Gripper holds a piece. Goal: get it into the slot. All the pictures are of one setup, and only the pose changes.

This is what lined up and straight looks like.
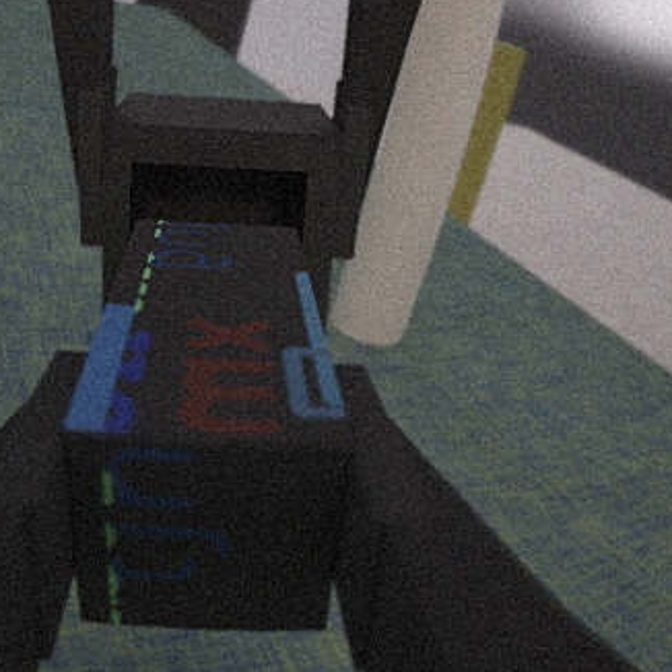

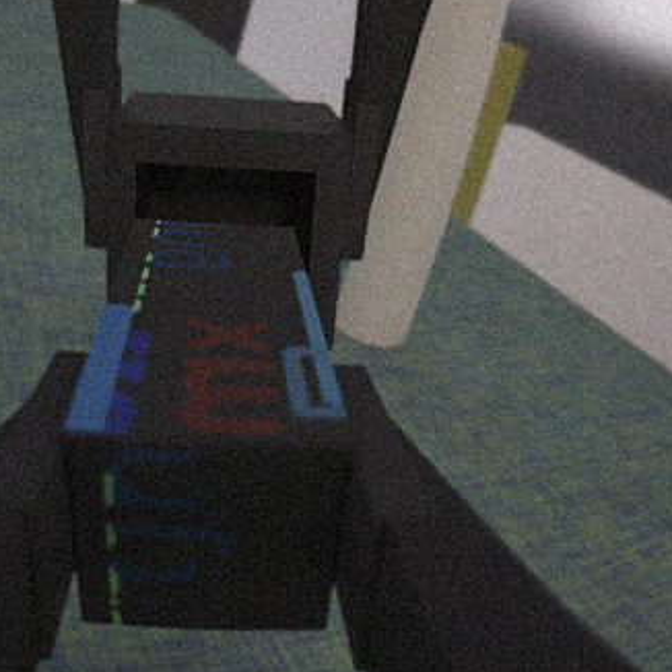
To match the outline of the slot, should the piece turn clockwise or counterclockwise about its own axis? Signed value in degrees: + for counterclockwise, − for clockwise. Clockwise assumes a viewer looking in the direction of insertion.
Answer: 0
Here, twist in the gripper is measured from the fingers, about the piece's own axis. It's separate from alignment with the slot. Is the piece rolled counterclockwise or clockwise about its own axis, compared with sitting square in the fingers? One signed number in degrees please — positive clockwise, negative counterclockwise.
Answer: 0
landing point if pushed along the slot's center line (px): (213, 255)
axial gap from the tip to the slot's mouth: 18.9 mm

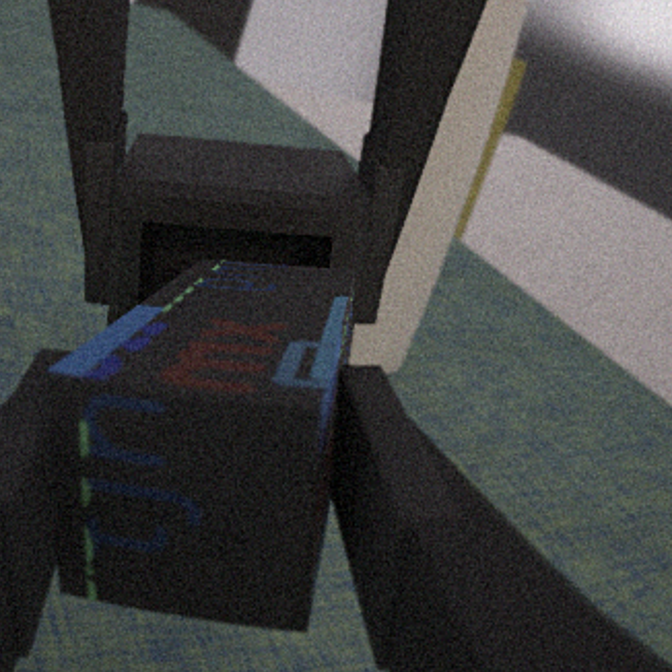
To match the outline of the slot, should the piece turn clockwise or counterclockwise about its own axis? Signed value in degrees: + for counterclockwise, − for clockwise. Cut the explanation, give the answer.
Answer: -4
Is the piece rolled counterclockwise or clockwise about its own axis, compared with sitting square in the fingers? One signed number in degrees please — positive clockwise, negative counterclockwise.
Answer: -1
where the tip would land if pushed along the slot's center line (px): (271, 313)
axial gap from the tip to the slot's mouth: 9.8 mm

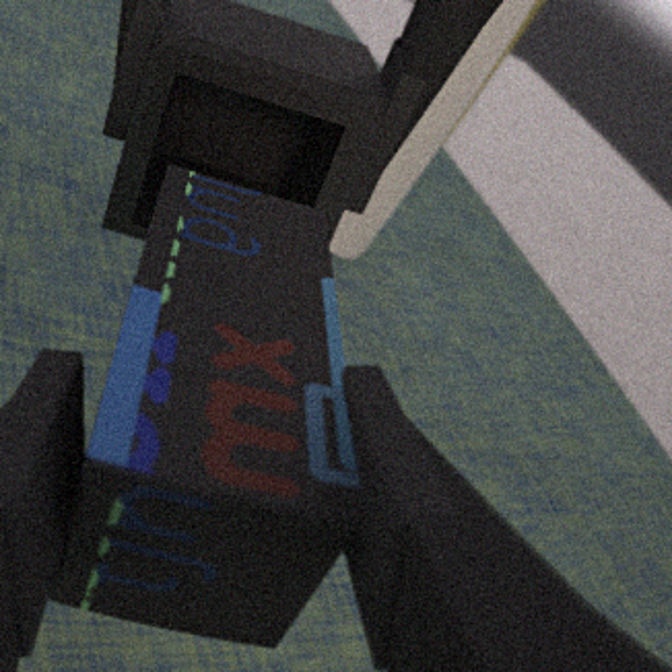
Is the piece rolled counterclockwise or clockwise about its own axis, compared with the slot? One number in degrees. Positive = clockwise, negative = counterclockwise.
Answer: 0
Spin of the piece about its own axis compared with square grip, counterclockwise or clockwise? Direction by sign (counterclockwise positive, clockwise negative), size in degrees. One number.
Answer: -14
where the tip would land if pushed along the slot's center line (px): (232, 183)
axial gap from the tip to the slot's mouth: 26.7 mm

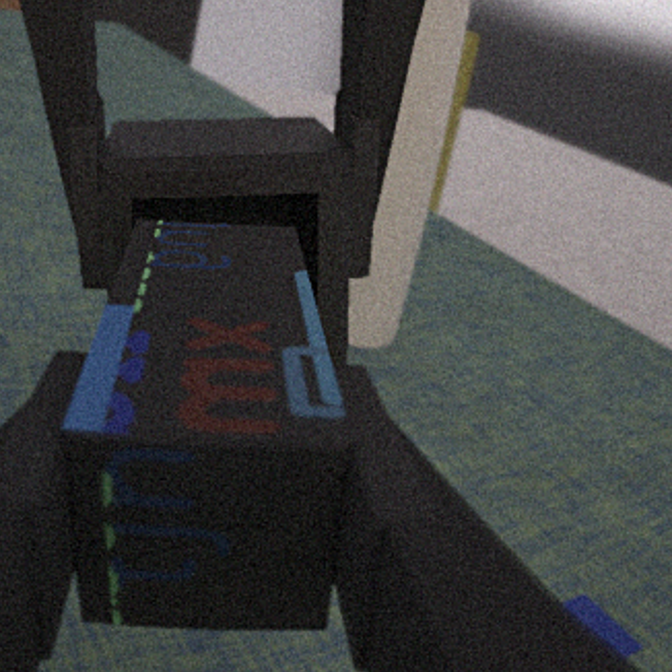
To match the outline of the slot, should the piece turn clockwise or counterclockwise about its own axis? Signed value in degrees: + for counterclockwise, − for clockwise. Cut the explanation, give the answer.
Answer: 4
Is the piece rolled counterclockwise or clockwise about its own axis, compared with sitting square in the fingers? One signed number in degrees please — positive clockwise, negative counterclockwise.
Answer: 0
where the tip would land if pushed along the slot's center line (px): (209, 269)
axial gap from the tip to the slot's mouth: 12.1 mm

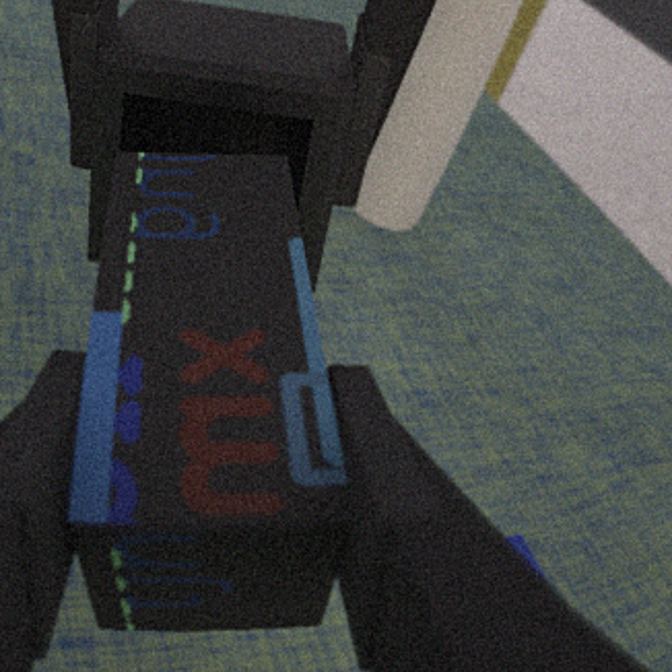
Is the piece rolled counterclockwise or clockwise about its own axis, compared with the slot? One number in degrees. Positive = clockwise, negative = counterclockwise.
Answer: -4
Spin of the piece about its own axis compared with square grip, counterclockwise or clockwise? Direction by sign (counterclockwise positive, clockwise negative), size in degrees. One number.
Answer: 0
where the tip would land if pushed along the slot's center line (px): (210, 169)
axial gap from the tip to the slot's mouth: 18.1 mm

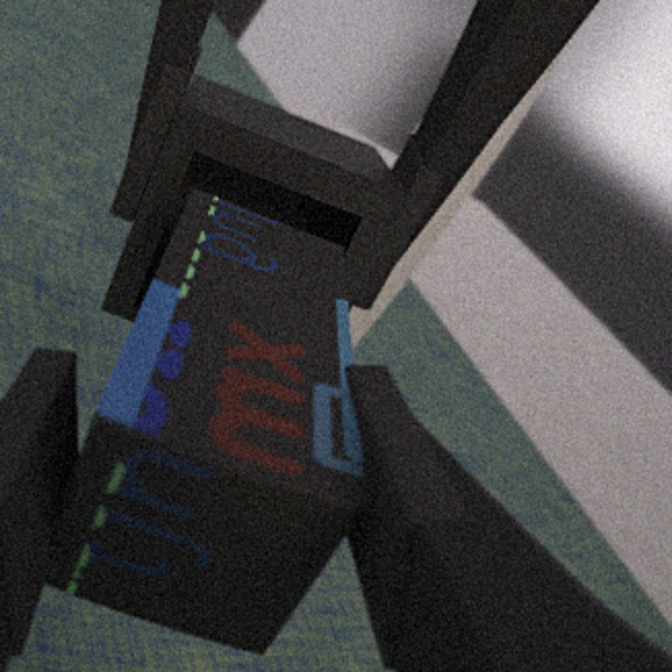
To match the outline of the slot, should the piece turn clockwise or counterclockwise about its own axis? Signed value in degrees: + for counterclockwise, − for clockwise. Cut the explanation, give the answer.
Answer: -1
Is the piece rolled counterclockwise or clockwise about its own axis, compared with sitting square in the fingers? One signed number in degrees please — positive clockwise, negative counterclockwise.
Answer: 18
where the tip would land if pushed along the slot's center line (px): (241, 246)
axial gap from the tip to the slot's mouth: 17.2 mm

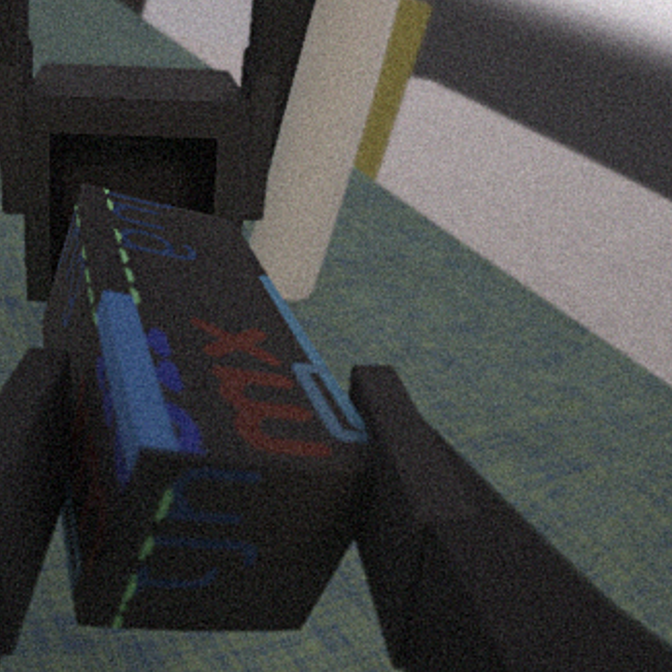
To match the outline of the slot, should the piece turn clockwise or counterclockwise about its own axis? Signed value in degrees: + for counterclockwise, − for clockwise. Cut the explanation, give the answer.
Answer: 16
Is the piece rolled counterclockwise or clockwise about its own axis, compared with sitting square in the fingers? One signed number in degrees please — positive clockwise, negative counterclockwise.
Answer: 17
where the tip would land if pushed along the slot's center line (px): (134, 206)
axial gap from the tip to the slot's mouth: 31.6 mm
